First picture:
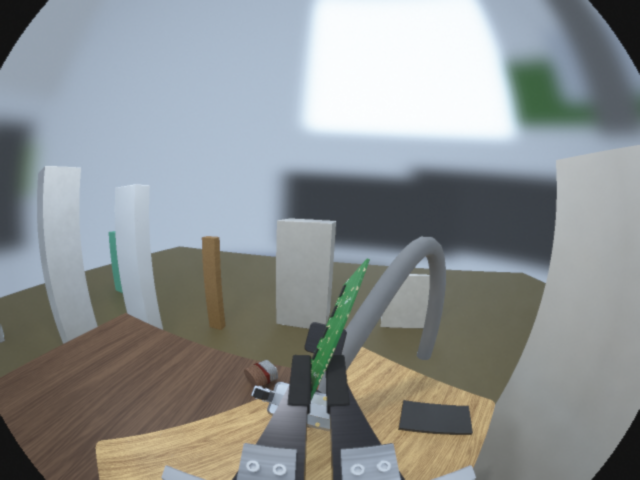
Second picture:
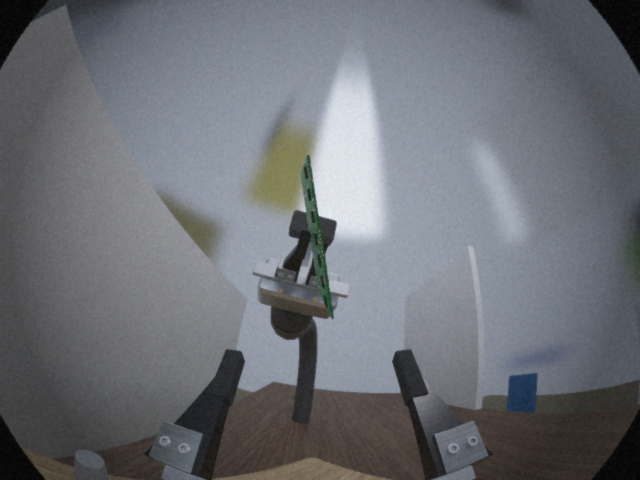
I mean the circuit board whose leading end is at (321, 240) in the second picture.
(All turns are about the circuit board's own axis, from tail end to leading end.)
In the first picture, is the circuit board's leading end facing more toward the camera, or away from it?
away
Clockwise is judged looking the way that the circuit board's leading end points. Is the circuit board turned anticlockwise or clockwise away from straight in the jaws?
clockwise
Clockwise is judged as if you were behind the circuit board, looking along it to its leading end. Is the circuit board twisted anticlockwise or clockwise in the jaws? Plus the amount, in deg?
clockwise, 24°
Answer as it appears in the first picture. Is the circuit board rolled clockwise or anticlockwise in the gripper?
clockwise
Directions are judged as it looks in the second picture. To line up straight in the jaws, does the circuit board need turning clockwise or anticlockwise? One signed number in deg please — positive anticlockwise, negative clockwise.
-24
